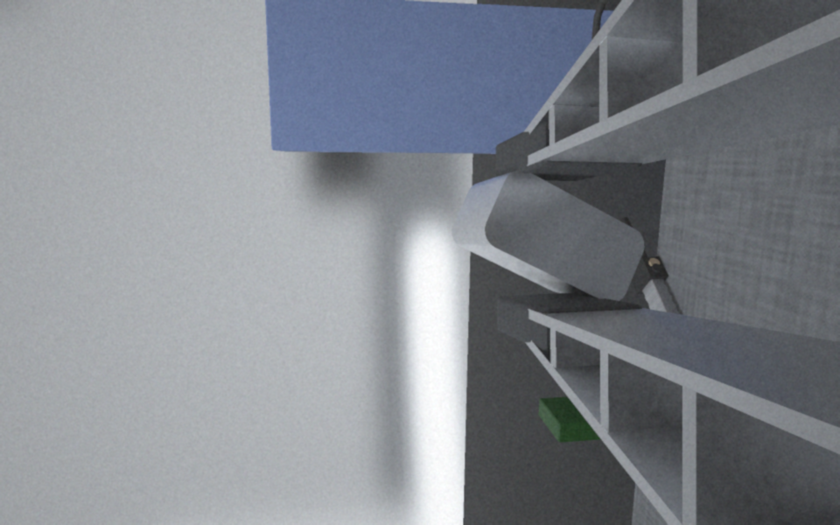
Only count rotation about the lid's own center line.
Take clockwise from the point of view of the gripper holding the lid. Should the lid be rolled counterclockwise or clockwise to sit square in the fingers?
counterclockwise
